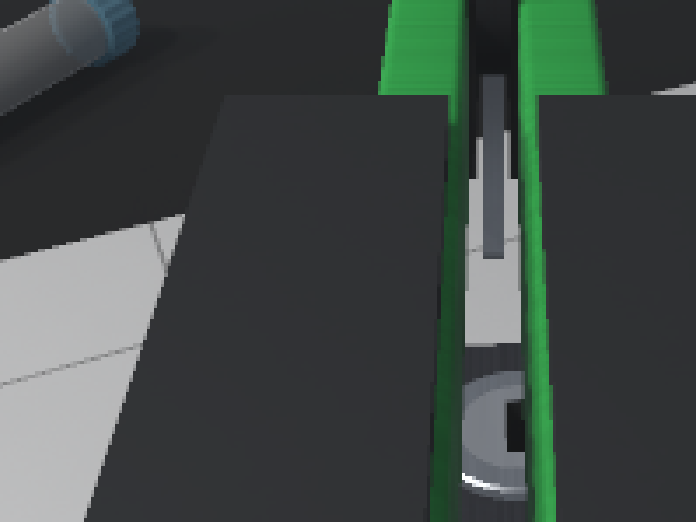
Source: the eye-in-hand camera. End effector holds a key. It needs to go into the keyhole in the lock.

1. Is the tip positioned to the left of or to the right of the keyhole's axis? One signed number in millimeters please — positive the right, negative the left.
-1.7

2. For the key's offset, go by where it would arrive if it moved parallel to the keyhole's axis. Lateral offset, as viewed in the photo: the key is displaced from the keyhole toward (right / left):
Left

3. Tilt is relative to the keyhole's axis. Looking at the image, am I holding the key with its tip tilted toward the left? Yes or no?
Yes

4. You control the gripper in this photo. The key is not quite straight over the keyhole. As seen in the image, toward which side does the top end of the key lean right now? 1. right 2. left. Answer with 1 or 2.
1

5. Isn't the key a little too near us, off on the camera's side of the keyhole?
No

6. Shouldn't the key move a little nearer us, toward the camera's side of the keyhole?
Yes

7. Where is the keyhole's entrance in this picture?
[518, 425]

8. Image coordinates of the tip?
[493, 251]

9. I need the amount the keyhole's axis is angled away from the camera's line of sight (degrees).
48.3°

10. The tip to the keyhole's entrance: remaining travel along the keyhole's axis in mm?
24.0 mm

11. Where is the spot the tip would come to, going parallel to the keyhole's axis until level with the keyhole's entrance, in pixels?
[503, 414]
